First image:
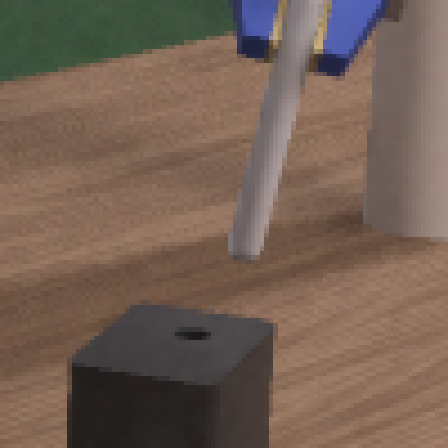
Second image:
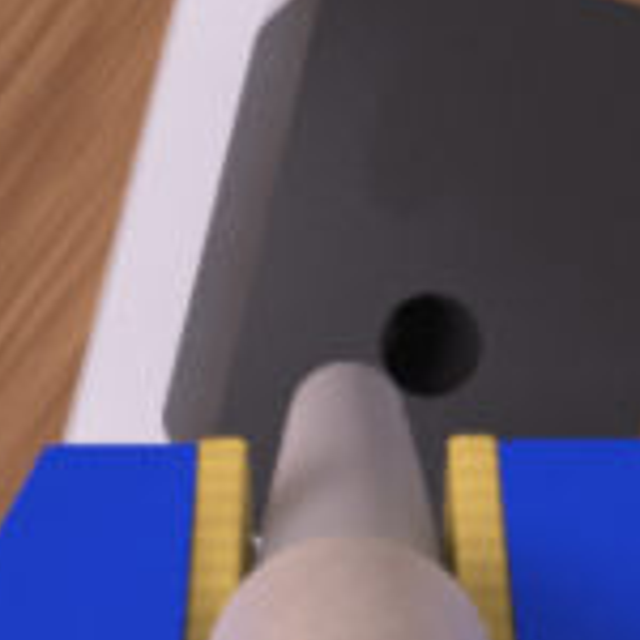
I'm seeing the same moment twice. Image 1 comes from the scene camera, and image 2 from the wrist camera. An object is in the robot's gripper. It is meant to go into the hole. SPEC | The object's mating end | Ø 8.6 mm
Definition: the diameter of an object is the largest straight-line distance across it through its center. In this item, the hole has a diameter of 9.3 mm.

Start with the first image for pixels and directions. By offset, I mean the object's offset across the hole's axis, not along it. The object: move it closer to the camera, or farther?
Closer
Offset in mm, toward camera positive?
-3 mm
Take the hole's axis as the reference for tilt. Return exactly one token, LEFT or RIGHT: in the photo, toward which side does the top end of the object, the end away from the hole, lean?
RIGHT
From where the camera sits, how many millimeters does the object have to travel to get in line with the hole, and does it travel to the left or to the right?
11 mm, to the left
